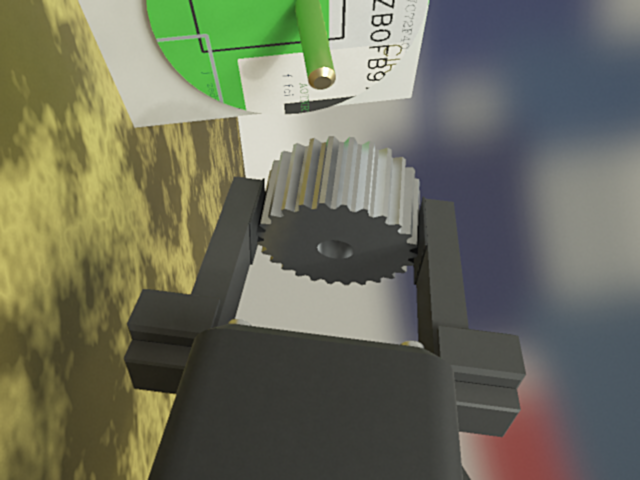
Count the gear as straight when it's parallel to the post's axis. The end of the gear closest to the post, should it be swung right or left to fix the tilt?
It should be swung left.

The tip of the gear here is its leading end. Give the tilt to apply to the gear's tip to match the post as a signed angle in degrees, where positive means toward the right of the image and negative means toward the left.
-15°
